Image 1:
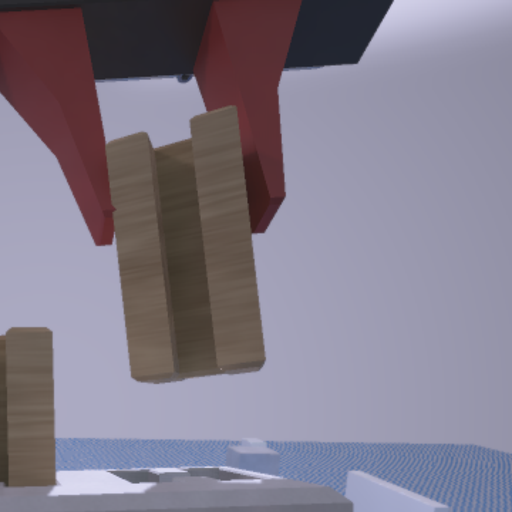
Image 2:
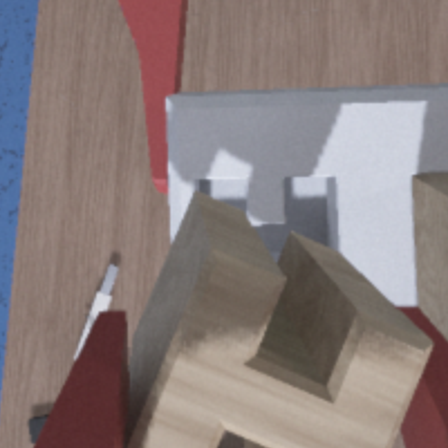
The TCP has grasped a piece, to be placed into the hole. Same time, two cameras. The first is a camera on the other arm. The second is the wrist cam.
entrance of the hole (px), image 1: [181, 474]
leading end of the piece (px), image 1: [201, 376]
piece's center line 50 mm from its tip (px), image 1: [177, 160]
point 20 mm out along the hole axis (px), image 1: [178, 384]
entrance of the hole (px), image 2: [267, 249]
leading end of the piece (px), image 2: [235, 292]
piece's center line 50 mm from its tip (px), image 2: [273, 402]
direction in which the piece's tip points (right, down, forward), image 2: [0.00, 0.05, 1.00]
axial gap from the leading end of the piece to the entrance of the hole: 21.9 mm
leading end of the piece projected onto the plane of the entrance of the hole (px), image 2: [236, 263]
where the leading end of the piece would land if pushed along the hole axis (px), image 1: [204, 472]

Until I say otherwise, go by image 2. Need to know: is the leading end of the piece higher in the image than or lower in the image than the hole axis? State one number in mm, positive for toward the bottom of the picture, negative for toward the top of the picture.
2.8

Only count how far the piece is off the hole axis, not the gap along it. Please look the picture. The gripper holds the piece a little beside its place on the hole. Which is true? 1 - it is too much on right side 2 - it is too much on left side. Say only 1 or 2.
2

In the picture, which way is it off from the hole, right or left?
left

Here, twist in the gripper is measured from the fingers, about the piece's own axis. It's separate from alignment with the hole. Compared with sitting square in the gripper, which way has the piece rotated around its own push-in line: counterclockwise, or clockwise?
It has rotated clockwise, by 24.3 degrees.

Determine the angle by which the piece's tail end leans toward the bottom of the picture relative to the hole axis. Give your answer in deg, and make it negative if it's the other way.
-0.6

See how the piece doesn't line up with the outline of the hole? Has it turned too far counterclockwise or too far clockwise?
clockwise

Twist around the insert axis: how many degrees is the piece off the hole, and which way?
25.1°, clockwise
